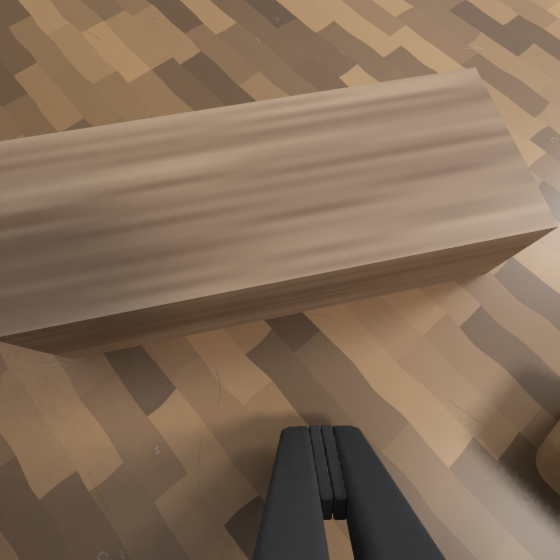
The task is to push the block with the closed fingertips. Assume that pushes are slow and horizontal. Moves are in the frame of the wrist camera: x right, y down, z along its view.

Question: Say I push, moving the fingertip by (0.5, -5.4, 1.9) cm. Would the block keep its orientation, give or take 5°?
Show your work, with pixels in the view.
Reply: The push goes from (319, 434) to (330, 211).
In the view, it goes mostly up.
The center of mass is at (270, 215). Projected to the push's height, it's at (270, 231).
The push's line passes right of the center of mass.
Pushing up, right of the center of mass, turns it counterclockwise.
Answer: No
